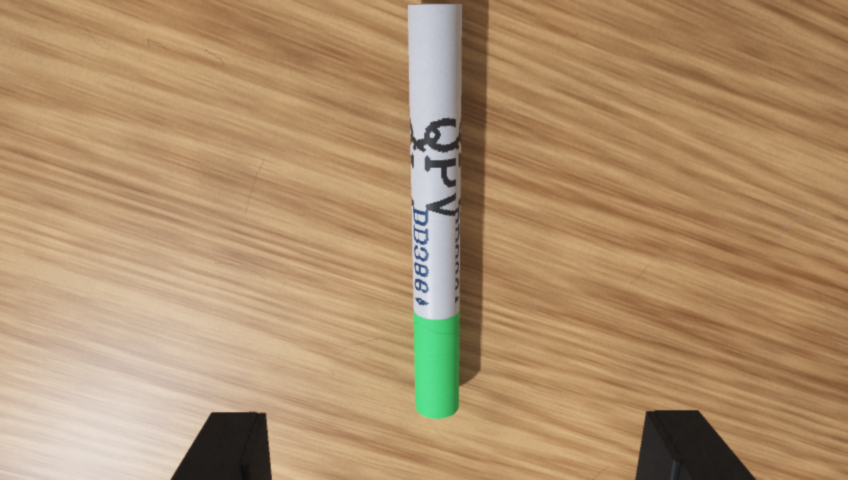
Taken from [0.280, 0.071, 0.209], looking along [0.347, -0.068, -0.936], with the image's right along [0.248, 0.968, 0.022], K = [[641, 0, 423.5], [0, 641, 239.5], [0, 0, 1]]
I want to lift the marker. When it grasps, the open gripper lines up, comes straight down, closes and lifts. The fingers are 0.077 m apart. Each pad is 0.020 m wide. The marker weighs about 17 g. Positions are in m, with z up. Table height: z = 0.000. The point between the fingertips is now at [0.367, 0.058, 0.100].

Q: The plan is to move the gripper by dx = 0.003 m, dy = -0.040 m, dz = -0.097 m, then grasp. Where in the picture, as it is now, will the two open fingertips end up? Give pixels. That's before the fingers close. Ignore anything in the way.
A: [219, 303] and [437, 303]

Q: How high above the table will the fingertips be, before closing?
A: 0.003 m

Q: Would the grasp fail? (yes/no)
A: yes

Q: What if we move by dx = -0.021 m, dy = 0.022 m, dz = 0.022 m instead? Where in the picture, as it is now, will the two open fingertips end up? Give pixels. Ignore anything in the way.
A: [330, 406] and [799, 404]

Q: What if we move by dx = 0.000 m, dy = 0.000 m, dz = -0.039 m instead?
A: [300, 352] and [589, 352]

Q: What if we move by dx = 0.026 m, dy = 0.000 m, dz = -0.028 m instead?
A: [324, 458] and [616, 456]

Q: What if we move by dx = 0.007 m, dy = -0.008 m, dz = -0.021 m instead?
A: [265, 424] and [580, 422]

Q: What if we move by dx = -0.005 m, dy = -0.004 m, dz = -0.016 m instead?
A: [260, 392] and [595, 391]
